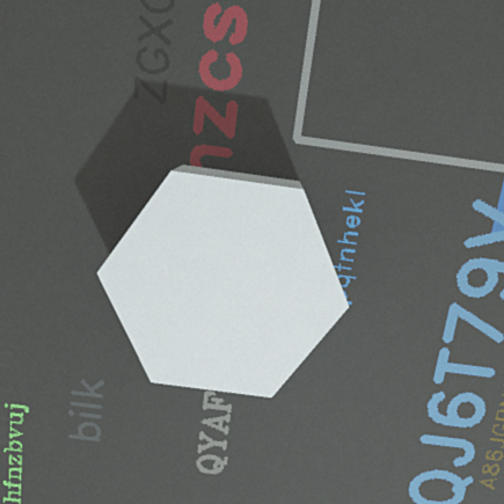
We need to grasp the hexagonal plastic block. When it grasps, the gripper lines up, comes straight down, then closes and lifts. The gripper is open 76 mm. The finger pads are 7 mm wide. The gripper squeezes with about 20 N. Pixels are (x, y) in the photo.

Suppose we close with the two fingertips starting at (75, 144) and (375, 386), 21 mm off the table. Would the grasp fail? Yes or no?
Yes
